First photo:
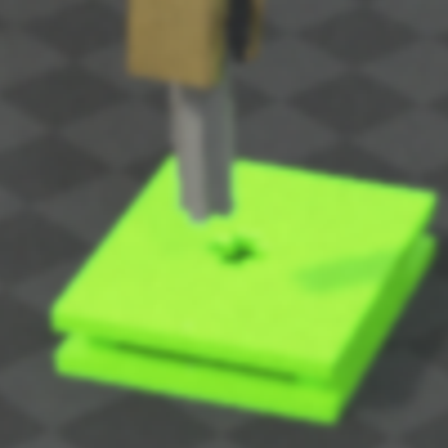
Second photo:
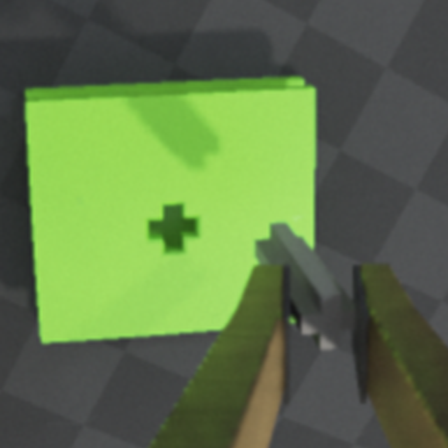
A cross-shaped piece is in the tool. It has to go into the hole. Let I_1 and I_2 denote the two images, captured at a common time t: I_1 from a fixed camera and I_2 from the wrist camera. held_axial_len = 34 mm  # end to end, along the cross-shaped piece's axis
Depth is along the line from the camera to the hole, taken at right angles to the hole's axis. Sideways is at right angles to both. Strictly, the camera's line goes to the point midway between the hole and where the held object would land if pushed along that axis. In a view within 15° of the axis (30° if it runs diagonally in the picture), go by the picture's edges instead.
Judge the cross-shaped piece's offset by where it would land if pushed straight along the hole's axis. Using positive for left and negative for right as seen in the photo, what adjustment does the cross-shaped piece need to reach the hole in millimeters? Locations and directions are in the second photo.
+15 mm
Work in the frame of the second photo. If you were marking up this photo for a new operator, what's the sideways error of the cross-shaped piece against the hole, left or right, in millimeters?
Right, 15 mm
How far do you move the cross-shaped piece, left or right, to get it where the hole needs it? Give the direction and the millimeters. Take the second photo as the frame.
15 mm left
